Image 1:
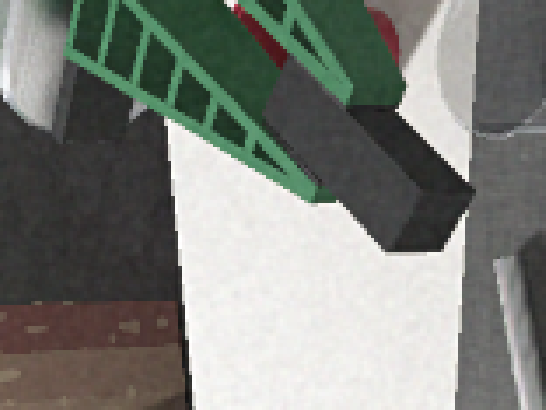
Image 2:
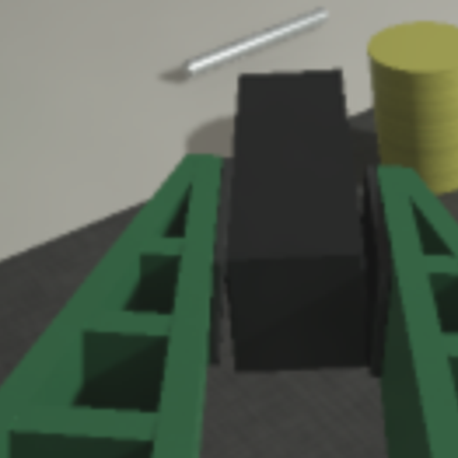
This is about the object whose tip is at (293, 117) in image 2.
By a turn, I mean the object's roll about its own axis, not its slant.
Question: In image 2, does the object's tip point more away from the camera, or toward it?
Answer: Away

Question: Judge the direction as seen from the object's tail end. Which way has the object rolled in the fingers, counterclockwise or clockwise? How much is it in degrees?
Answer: Counterclockwise, 8 degrees

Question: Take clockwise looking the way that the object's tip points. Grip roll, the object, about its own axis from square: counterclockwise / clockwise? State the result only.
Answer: Counterclockwise
